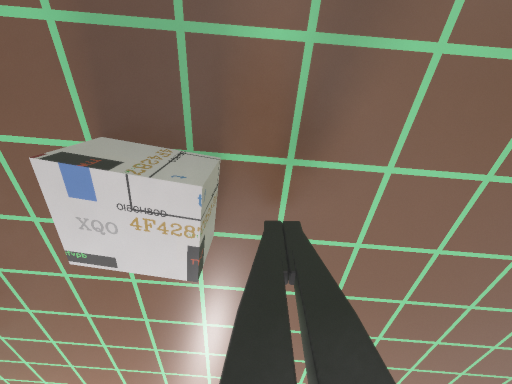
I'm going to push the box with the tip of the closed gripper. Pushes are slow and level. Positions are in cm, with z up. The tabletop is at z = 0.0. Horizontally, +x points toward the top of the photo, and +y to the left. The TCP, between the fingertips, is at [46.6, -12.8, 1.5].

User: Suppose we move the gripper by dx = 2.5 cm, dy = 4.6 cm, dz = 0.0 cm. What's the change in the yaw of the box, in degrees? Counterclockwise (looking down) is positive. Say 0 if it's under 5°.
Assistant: 22
